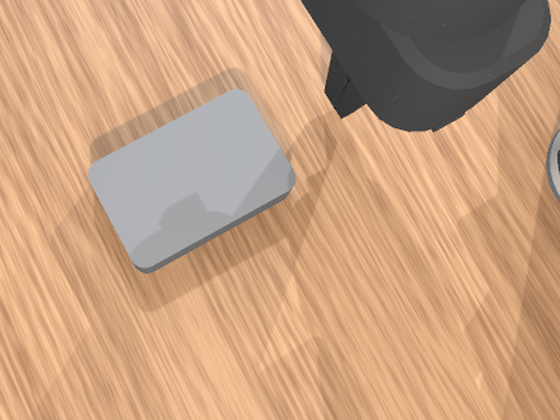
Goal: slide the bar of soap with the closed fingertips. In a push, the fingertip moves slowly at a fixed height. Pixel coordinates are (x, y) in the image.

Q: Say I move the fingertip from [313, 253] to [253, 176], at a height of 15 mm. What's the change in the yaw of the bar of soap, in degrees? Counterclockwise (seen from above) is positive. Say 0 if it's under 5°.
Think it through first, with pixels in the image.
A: In the image, it goes mostly up.
The center of mass is at [191, 181].
The push's line passes right of the center of mass.
Pushing up, right of the center of mass, turns it counterclockwise.
Answer: 20
